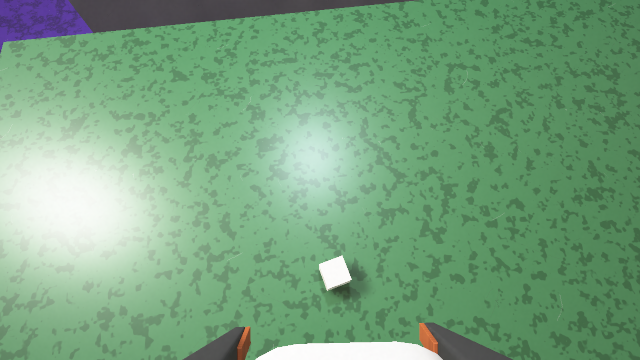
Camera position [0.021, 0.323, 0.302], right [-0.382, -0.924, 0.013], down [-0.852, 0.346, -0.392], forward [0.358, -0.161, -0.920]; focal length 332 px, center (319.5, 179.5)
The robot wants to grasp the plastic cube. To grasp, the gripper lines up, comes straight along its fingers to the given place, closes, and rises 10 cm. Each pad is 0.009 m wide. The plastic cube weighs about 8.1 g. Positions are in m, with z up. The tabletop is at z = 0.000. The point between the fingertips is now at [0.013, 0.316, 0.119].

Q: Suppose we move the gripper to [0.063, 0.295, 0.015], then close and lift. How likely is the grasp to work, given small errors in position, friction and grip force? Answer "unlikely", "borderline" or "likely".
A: borderline
